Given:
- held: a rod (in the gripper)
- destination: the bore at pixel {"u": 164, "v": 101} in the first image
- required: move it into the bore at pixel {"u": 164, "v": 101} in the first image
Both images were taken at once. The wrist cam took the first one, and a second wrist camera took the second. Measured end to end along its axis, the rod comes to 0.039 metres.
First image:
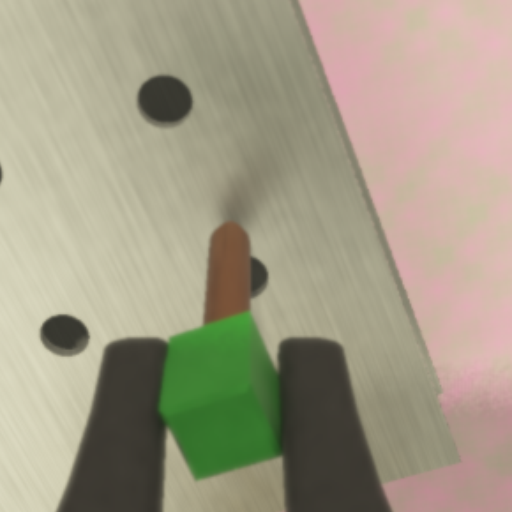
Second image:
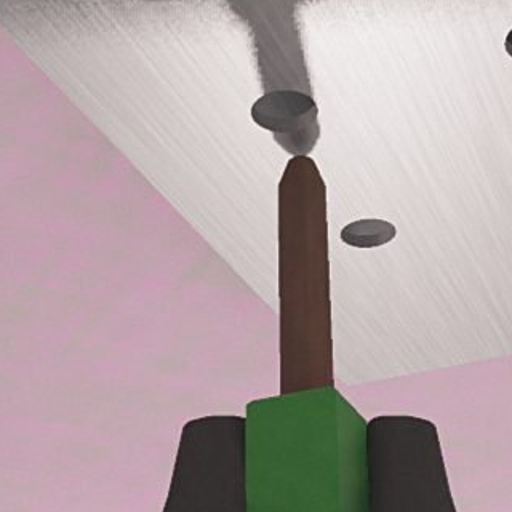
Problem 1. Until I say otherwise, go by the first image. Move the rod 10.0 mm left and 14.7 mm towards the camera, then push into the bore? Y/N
Yes. It's already straight, so go ahead.

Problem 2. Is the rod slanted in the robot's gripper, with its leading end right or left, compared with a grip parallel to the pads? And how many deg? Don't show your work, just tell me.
Right, 1°

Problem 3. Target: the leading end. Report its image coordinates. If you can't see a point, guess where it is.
(230, 231)

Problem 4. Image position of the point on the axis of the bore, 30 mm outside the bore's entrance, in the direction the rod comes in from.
(133, 216)

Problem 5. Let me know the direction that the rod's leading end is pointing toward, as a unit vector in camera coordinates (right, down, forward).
[0.03, -0.44, 0.90]

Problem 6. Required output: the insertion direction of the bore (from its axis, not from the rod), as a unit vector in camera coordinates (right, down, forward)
[0.04, -0.44, 0.90]

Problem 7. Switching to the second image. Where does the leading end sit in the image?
(301, 163)

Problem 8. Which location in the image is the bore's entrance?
(368, 233)

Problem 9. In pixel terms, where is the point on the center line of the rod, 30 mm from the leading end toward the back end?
(308, 444)

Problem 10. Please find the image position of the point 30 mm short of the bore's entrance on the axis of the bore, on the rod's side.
(388, 485)

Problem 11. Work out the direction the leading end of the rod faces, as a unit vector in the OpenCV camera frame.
[-0.02, -0.88, 0.48]

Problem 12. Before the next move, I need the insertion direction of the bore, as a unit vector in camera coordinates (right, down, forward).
[-0.04, -0.88, 0.48]

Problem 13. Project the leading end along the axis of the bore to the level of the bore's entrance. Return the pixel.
(300, 154)

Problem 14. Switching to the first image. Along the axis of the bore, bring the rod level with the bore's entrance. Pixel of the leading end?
(230, 227)
